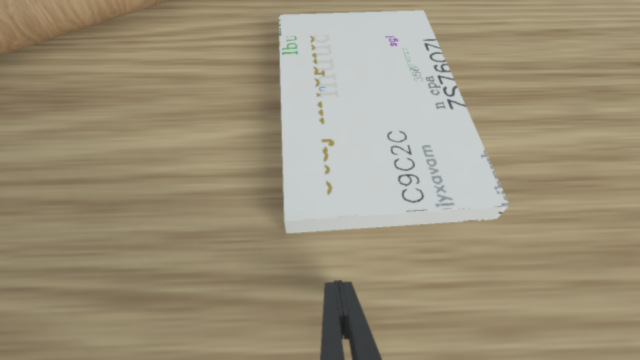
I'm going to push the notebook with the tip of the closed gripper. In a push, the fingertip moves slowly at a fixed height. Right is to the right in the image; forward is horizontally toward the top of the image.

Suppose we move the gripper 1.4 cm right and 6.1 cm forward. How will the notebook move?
It slides along with almost no turn.

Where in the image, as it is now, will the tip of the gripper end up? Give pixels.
[364, 157]

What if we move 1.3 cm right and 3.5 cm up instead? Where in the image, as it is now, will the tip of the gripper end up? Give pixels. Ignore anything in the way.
[390, 254]

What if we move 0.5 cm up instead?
[338, 286]

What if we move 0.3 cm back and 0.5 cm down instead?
[337, 304]
